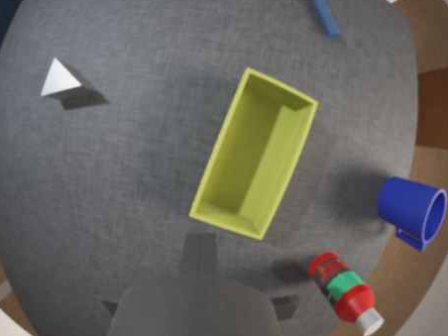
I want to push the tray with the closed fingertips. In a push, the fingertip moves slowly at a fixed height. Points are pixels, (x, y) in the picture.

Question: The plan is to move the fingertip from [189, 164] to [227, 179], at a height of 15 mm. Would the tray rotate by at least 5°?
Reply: Yes

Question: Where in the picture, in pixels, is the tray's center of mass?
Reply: [251, 154]

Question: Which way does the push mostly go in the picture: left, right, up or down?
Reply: right
